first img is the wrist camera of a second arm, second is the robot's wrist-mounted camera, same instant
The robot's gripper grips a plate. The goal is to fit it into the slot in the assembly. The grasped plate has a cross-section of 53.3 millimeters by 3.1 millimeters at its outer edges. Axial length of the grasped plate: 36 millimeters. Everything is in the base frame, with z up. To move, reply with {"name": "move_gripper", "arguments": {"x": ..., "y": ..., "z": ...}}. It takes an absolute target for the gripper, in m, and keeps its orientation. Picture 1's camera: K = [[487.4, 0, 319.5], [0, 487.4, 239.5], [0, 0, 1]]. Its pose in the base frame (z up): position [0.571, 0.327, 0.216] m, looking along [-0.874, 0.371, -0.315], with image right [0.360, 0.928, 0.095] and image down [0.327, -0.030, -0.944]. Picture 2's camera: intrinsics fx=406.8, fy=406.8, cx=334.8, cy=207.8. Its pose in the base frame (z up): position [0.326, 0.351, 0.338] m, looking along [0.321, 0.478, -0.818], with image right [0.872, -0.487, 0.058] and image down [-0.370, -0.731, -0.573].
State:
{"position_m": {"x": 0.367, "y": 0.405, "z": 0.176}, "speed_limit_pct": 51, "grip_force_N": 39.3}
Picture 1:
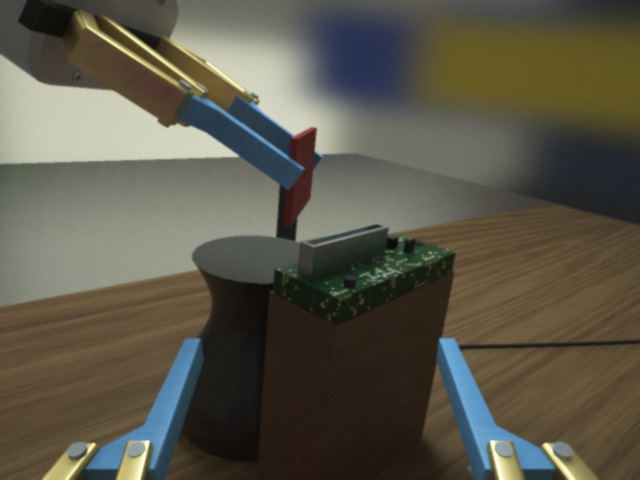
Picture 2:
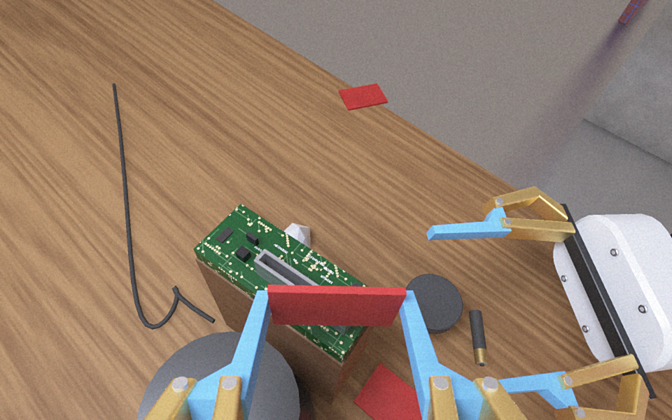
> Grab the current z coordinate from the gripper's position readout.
0.176 m
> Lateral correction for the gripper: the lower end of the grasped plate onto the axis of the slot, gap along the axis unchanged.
{"name": "move_gripper", "arguments": {"x": 0.366, "y": 0.432, "z": 0.176}}
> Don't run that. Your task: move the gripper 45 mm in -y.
{"name": "move_gripper", "arguments": {"x": 0.367, "y": 0.360, "z": 0.176}}
